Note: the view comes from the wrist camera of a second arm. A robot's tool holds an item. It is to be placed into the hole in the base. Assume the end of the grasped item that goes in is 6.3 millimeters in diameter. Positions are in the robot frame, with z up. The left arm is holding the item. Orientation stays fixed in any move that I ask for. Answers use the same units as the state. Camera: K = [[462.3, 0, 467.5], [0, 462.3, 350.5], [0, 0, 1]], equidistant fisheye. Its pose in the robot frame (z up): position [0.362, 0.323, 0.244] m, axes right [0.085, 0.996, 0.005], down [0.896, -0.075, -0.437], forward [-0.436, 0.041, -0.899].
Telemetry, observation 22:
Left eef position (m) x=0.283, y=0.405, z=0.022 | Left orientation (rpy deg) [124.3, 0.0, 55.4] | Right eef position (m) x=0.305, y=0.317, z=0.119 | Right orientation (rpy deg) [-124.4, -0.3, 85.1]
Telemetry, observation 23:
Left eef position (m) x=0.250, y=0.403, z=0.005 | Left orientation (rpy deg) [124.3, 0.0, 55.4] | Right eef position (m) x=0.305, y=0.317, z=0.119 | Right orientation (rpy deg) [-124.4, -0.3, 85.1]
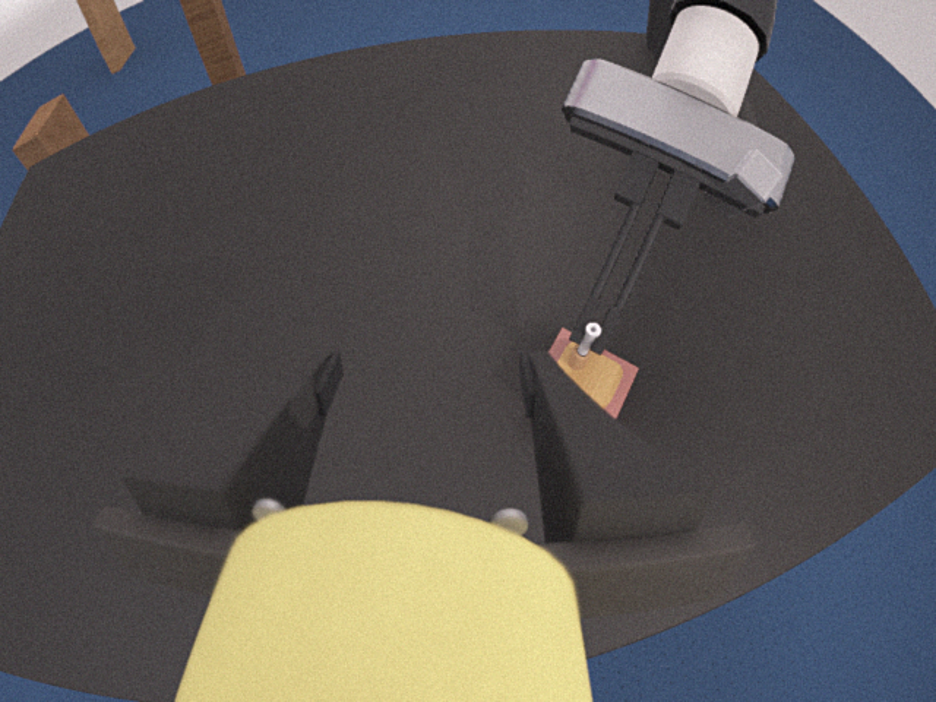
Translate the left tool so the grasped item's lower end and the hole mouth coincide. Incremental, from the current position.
x=0.000, y=0.000, z=0.000
